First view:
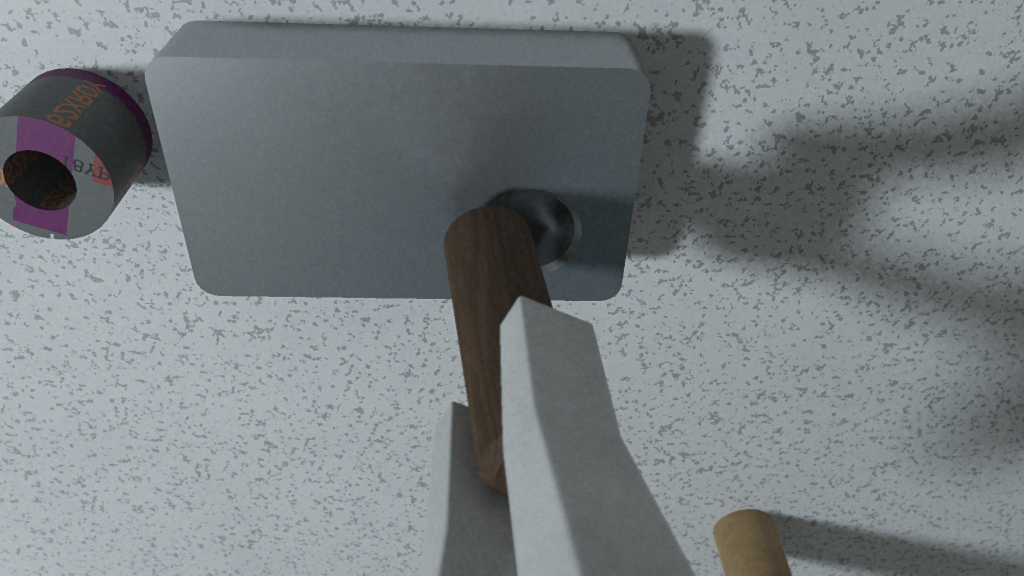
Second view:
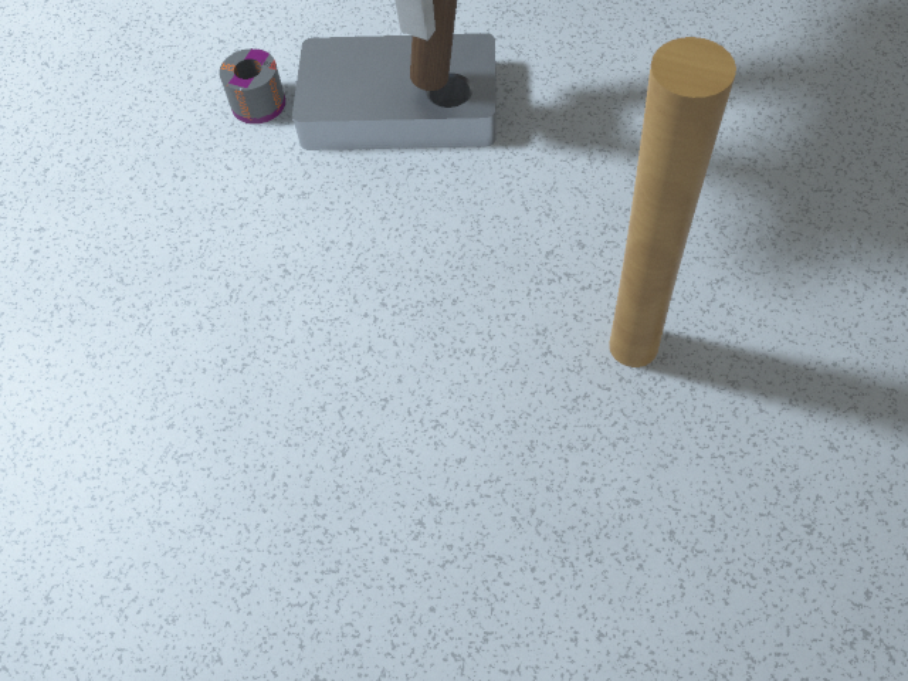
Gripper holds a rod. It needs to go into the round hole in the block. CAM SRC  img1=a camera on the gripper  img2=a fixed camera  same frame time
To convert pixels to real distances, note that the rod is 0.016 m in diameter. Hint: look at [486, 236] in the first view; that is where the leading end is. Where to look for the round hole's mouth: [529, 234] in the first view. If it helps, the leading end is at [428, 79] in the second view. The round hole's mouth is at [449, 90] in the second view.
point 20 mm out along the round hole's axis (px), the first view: [534, 299]
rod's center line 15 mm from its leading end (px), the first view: [498, 288]
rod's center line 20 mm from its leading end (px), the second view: [432, 44]
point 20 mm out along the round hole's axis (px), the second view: [446, 53]
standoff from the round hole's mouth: 4 mm
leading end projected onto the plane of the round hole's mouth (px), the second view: [429, 86]
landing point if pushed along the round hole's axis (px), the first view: [486, 223]
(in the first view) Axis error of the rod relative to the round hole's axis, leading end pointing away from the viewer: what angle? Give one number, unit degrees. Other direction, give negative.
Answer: -4
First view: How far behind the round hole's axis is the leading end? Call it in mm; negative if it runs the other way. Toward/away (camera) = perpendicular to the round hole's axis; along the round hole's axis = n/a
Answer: -3
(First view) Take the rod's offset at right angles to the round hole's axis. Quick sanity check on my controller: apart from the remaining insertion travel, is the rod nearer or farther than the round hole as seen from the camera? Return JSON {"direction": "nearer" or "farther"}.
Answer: {"direction": "nearer"}
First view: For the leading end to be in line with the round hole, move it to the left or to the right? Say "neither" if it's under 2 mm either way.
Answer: right
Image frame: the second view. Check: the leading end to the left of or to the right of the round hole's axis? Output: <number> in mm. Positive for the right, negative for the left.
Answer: -8
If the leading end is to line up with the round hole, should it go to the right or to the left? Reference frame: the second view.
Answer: right
